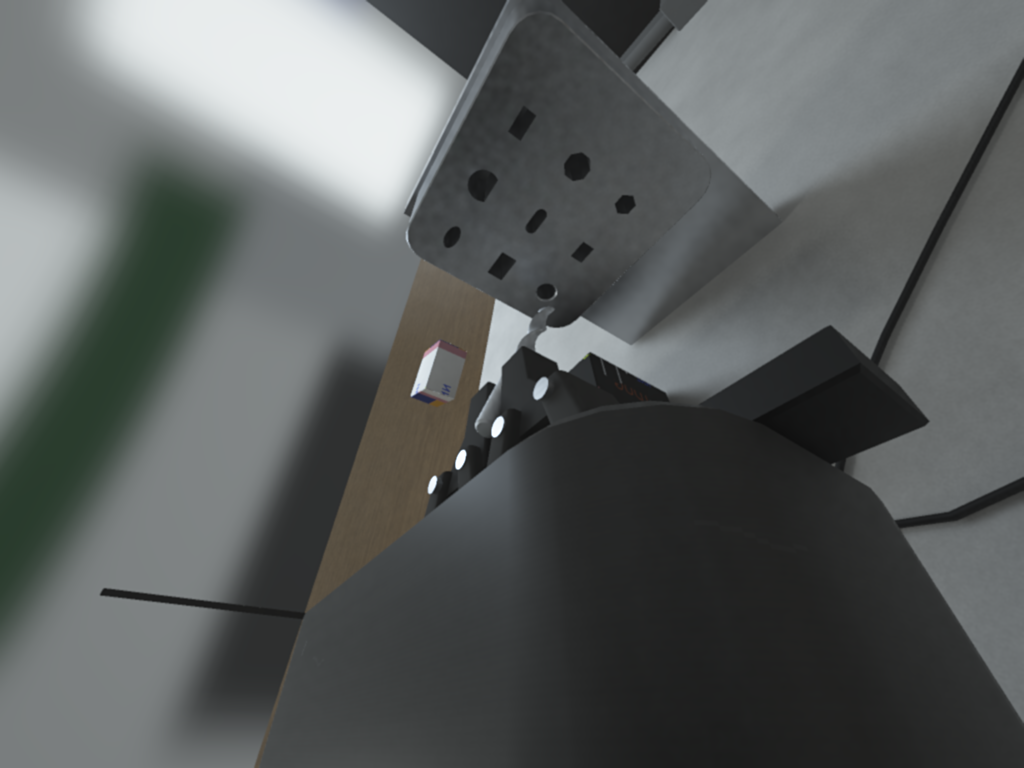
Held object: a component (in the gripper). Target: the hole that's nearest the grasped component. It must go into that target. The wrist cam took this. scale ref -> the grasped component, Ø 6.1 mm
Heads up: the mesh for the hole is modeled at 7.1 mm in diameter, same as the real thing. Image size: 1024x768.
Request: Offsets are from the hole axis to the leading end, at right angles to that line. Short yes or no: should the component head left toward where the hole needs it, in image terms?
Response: No
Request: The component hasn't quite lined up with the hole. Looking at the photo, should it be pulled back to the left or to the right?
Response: It should be pulled back to the right.
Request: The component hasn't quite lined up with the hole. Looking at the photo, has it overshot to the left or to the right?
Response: It has overshot to the left.
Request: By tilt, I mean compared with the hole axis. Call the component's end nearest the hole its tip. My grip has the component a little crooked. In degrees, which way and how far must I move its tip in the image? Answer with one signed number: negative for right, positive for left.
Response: 15°
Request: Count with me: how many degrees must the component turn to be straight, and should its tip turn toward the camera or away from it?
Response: 14 degrees, toward the camera.
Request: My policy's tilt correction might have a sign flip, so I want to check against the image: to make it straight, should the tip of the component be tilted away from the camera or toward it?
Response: The tip should be tilted toward the camera.
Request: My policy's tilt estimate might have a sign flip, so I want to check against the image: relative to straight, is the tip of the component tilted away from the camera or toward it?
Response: The tip is tilted away from the camera.
